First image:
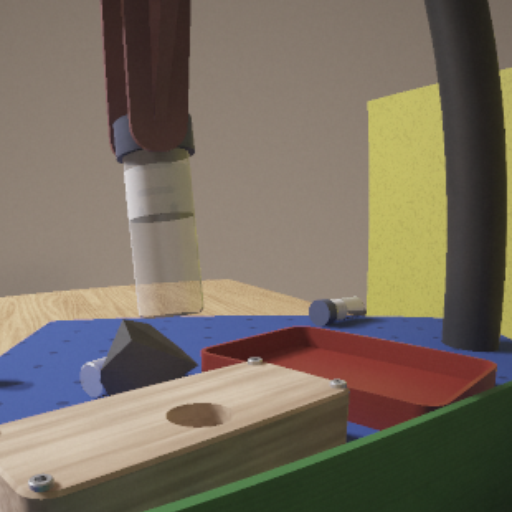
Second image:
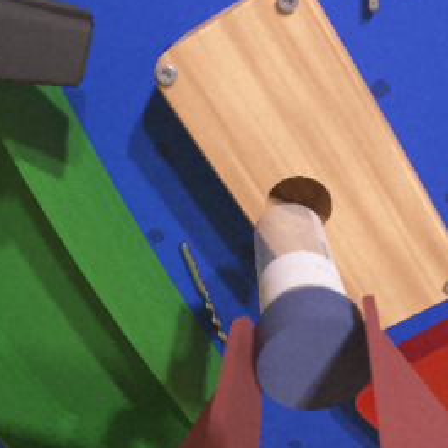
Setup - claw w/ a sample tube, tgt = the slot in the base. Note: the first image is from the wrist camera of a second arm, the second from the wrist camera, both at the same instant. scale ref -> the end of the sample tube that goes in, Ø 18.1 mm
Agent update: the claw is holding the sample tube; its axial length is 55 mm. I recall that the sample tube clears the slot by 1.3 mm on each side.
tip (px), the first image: (171, 315)
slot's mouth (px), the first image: (200, 414)
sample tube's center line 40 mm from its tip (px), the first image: (157, 173)
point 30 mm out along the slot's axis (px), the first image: (198, 314)
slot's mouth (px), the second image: (299, 206)
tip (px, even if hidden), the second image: (288, 233)
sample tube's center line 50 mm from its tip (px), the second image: (313, 349)
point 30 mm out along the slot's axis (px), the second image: (297, 257)
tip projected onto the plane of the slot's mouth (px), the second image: (291, 184)
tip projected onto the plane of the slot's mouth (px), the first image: (175, 419)

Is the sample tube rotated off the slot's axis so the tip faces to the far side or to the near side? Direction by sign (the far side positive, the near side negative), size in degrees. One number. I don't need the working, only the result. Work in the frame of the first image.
-7

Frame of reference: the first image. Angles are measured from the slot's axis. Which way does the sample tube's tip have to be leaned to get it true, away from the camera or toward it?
Away

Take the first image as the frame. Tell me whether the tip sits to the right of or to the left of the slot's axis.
left

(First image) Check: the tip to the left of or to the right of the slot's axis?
left

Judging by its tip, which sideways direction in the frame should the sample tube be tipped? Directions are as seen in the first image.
Left

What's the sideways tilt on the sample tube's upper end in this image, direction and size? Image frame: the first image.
Left, 4°

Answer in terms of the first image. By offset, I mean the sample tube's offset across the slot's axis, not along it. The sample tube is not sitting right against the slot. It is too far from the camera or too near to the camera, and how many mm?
Too near to the camera, by 3 mm.

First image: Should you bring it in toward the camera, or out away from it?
Out away from it

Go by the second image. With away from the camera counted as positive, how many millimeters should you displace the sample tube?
8 mm

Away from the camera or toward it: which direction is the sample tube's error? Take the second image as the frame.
Toward the camera.
